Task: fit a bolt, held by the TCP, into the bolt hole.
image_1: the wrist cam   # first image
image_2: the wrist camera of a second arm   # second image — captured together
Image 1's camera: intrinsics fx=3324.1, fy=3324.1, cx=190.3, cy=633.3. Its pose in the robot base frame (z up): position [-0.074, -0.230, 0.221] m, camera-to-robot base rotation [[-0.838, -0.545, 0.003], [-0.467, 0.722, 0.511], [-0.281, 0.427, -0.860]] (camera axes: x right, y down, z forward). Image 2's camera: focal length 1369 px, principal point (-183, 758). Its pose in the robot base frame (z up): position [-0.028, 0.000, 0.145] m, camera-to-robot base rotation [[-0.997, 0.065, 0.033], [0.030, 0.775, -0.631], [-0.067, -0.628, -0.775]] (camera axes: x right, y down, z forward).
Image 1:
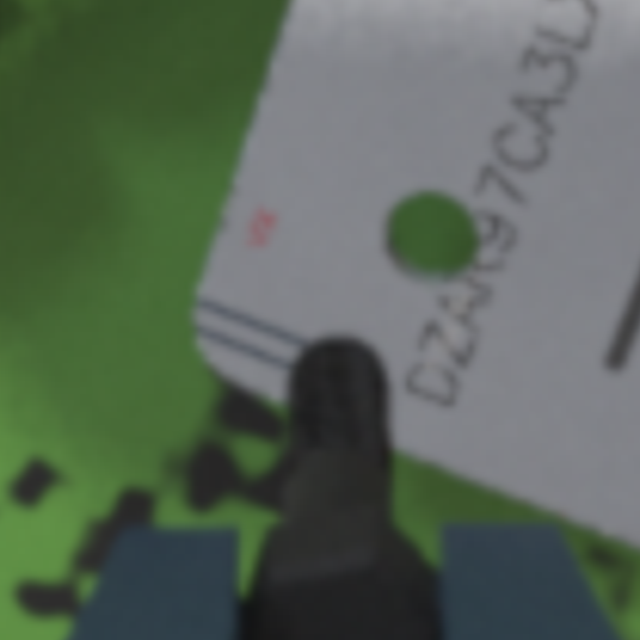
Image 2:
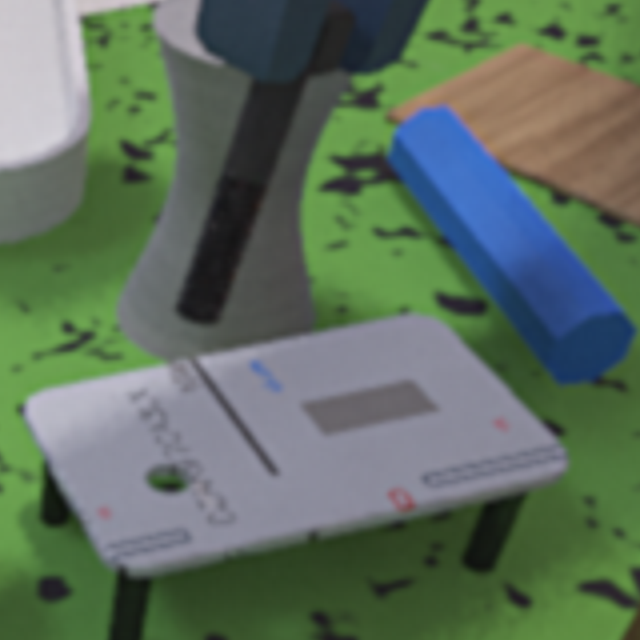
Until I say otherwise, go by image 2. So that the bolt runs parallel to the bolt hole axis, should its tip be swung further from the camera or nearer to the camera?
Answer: further
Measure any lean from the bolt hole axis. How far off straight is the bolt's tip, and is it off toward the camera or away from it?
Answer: 11°, toward the camera
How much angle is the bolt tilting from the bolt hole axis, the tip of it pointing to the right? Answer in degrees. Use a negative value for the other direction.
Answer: -10
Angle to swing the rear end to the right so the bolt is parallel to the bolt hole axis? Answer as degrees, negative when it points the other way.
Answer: -10
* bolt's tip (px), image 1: (338, 379)
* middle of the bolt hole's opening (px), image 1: (431, 238)
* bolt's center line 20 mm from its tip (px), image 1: (339, 520)
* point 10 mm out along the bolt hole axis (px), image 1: (396, 290)
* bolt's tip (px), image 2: (196, 315)
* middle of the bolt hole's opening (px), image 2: (168, 478)
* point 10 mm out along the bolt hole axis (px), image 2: (178, 418)
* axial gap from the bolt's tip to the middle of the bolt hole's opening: 25.4 mm
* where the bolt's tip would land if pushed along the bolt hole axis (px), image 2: (169, 478)
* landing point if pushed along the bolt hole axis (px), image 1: (433, 238)
